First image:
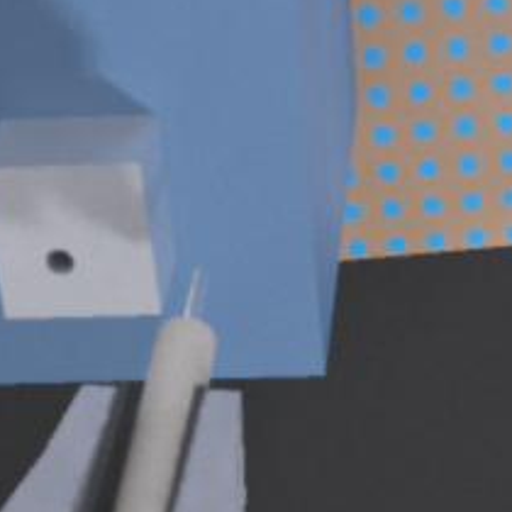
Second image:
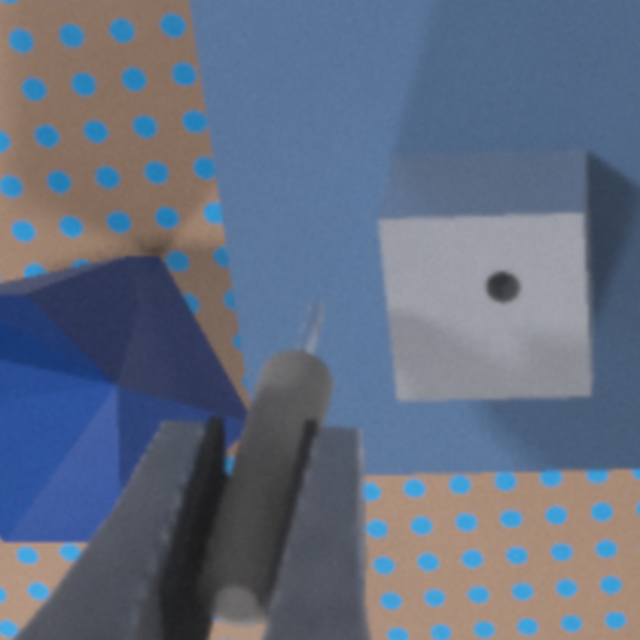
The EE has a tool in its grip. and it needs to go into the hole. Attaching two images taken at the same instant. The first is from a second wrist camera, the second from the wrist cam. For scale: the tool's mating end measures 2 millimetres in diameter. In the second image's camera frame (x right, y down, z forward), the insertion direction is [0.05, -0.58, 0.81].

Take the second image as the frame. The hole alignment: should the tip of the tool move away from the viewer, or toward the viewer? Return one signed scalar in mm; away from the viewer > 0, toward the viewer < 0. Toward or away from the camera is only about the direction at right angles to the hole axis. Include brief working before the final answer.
The second image: leading end at [319, 297], hole at [503, 287]
The first image: leading end at [204, 262], hole at [59, 262]
Let g be the gap along the axis, d the offset away from the second image's camera, and s the offset to the right in the second image
s ≈ -20.0 mm
In the second image it looks 3.3 mm out along the axis: 0.49 g + 0.87 d + 0.07 s = 3.3
In the first image it looks -7.4 mm out along the axis: 0.51 g - 0.83 d + 0.2 s = -7.4
Solving: g = 1.1 mm, d = 4.8 mm
Final answer: -4.8
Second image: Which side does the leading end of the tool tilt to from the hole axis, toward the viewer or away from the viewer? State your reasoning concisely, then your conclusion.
Leading end at [319, 297]
50 mm back along its center line: [253, 538]
If it were straight, that would be at [256, 558]
The difference has a component of 18.6 px toward the viewer
At about 8.57 px/mm, that's 18.6 / 8.57 = 2.2 mm
Its back end leans asin(2.2 / 50) = 3° that way, so its leading end points away from the viewer
Final answer: Away
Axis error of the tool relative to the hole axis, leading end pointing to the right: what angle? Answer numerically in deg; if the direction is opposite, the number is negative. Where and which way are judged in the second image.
1
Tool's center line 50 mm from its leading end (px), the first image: [154, 484]
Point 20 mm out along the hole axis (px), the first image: [31, 334]
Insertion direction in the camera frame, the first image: [0.05, -0.58, 0.81]
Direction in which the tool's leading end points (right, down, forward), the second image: [0.05, -0.55, 0.84]
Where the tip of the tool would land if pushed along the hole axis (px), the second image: [320, 291]
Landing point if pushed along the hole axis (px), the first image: [205, 258]
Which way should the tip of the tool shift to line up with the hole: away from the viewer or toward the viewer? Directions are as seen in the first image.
Away
